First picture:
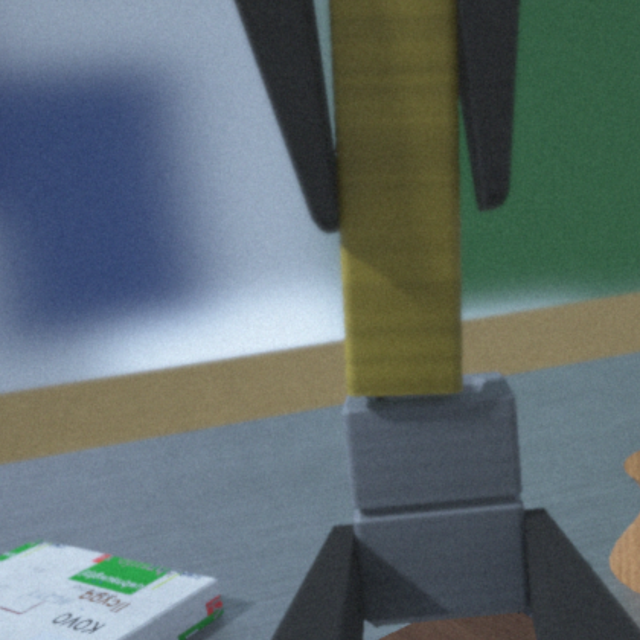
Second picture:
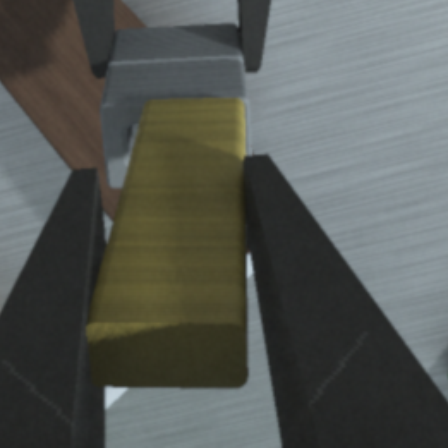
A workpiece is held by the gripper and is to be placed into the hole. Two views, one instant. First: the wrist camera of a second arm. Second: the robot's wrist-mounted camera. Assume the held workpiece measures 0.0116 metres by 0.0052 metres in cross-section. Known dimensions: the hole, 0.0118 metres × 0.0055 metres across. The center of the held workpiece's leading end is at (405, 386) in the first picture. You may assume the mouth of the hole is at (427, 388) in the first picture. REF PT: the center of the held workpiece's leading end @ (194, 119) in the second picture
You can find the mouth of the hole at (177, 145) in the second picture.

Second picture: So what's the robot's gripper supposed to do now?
Swing the workpiece's rear end 4 degrees right and 5 degrees to the far side, pivoting on its tip. Move the workpiece 2 mm left and 4 mm to the far side. Then slide it straight in.
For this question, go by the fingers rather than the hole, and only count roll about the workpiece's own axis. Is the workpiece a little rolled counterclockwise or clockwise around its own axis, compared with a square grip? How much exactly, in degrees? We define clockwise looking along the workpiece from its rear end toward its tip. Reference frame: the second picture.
Clockwise, 1 degree
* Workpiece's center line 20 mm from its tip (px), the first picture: (398, 188)
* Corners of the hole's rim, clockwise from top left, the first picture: (373, 387), (479, 378), (484, 389), (371, 400)
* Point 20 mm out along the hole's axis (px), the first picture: (410, 201)
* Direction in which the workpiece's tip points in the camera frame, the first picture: [0.02, 0.98, 0.21]
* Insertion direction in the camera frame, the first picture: [0.09, 0.99, 0.13]
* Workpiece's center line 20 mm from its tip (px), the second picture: (183, 209)
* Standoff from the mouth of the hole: 1 mm
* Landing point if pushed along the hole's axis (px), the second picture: (194, 113)
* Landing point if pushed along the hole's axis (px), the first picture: (406, 400)
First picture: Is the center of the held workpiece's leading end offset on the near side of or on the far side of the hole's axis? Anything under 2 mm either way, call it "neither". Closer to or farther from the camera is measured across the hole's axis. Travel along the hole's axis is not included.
Near side
